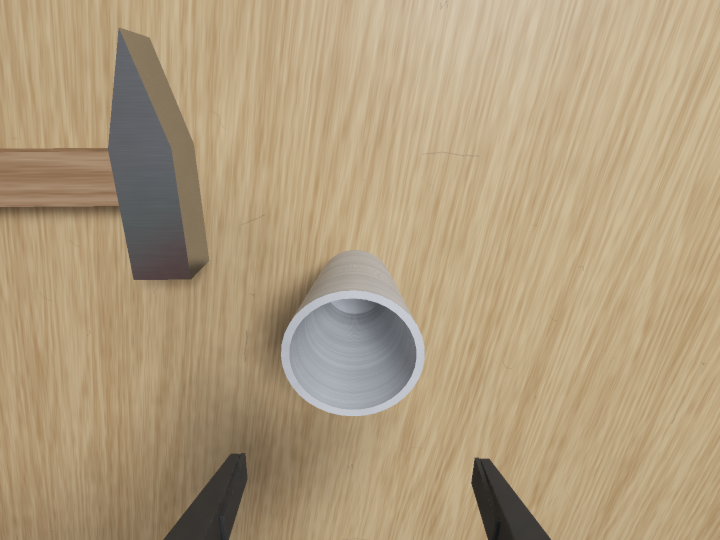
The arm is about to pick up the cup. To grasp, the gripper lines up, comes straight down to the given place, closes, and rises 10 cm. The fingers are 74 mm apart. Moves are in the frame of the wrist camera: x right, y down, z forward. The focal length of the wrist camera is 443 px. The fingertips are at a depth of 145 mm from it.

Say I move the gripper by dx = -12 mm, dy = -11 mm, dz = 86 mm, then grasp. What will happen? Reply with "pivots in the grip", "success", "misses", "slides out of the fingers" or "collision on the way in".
slides out of the fingers
